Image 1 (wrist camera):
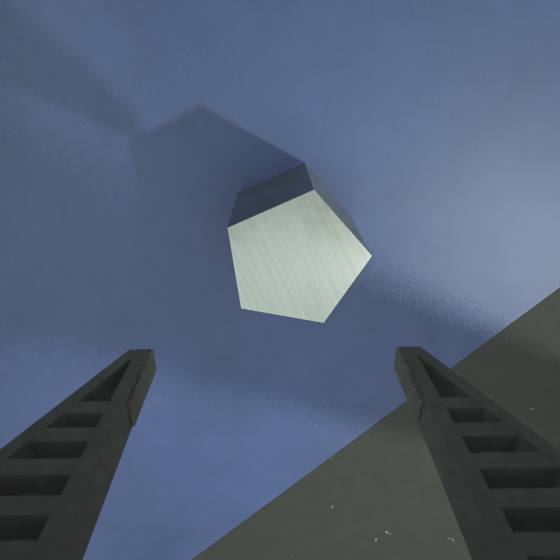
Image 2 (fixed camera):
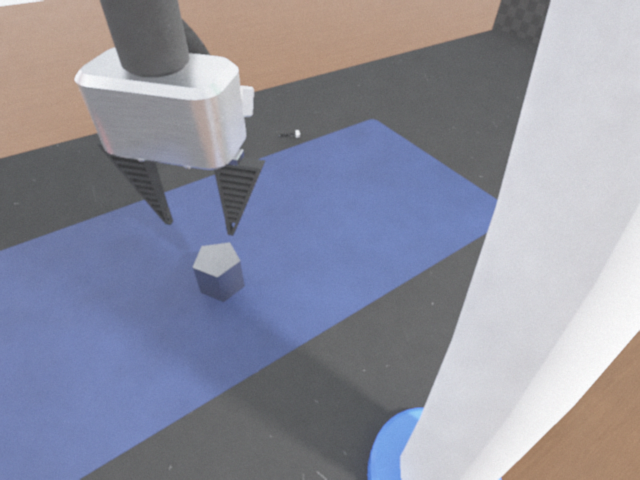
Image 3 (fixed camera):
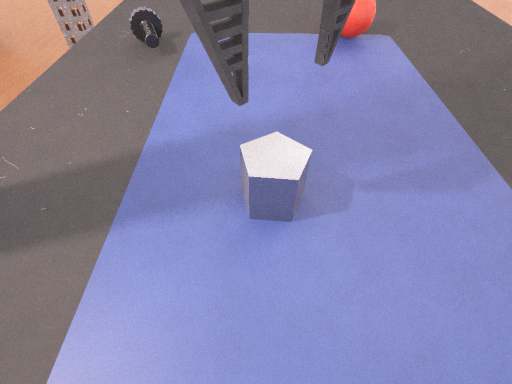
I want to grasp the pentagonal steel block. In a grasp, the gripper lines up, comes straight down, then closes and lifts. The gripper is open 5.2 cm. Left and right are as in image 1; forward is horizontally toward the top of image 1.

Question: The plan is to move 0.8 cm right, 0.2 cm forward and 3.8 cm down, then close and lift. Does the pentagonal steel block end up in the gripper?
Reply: No
